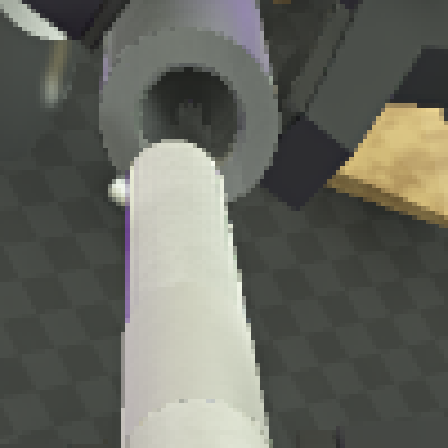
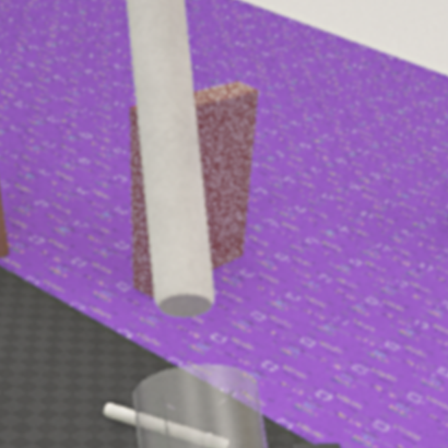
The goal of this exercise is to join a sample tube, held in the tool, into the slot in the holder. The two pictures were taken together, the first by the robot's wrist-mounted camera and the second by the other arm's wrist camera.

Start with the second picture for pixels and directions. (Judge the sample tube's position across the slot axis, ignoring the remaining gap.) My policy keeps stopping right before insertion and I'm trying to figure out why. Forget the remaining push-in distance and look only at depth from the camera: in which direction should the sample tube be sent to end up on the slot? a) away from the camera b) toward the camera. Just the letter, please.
b
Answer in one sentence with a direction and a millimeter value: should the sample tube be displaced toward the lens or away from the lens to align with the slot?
It should be displaced 2 mm toward the lens.
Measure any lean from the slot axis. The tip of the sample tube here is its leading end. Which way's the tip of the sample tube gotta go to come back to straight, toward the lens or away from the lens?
Toward
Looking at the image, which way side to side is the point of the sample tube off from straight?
Left
